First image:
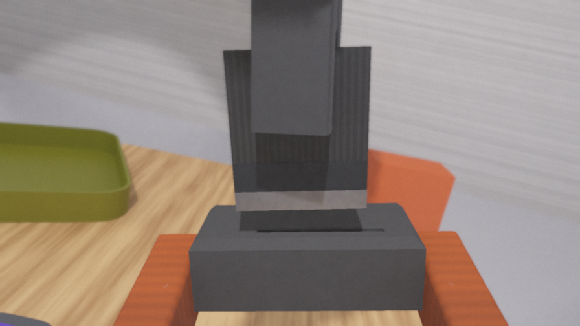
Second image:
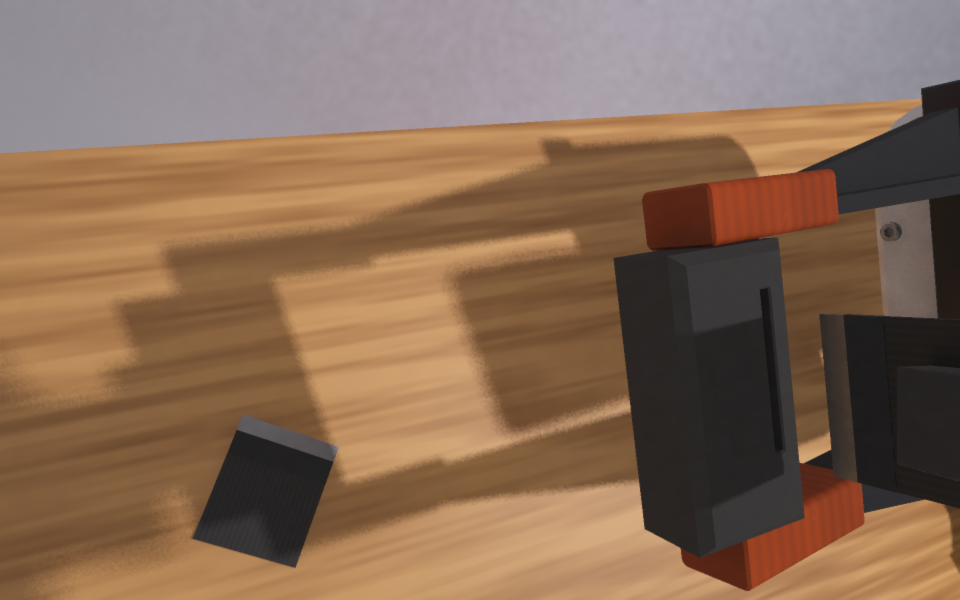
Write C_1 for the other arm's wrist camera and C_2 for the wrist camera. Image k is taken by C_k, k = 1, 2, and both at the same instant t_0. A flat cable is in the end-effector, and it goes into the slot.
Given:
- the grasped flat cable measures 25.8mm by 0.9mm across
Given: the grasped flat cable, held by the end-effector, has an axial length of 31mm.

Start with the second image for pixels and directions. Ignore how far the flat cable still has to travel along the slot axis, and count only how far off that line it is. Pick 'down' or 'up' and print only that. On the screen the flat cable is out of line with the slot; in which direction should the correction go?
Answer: up
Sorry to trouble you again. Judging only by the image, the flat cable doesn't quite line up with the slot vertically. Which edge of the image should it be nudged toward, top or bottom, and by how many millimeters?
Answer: Top, 2.3 mm
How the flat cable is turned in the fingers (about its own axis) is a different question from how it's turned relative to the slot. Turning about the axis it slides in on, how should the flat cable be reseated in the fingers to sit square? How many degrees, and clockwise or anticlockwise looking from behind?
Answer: 9.4 degrees clockwise
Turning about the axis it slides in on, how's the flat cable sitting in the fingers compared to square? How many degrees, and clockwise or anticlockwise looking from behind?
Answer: 9.4 degrees anticlockwise
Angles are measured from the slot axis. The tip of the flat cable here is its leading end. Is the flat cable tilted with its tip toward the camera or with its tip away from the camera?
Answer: It's tilted 4.9° with its tip toward the camera.
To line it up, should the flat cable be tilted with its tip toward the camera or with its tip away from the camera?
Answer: Tilt it 4.9° with its tip away from the camera.
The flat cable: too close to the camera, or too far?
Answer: Too far
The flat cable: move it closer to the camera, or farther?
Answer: Closer
